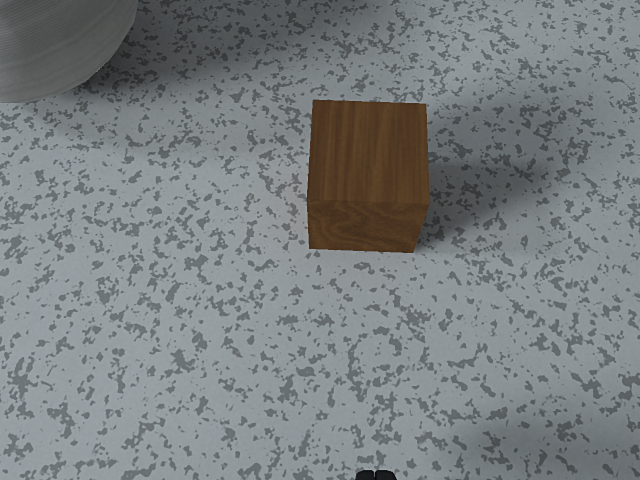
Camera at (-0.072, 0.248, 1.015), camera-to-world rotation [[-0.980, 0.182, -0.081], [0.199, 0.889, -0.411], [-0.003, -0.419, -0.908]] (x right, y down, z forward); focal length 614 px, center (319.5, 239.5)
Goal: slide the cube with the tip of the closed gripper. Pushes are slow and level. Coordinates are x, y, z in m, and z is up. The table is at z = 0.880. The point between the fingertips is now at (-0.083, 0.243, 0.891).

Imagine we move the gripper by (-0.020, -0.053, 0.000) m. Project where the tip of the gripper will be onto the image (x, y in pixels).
(406, 215)

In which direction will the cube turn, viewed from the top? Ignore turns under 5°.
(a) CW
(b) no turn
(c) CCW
c
